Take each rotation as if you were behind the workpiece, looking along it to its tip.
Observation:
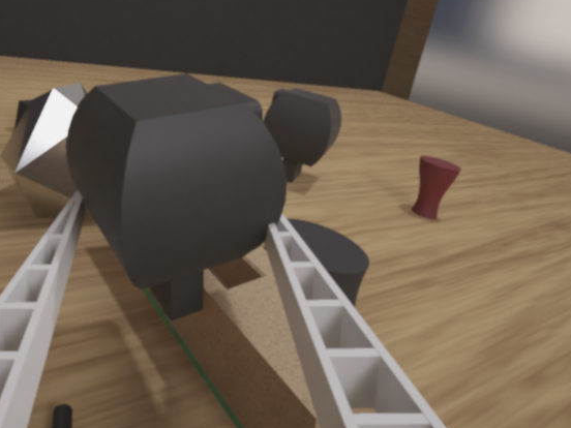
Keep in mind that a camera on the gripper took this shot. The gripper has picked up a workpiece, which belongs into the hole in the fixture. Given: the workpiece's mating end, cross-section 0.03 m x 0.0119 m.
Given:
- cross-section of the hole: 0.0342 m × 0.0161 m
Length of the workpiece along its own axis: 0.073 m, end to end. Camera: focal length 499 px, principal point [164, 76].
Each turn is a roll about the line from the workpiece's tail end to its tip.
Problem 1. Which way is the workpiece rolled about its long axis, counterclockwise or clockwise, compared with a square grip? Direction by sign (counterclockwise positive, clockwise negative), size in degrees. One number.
+25
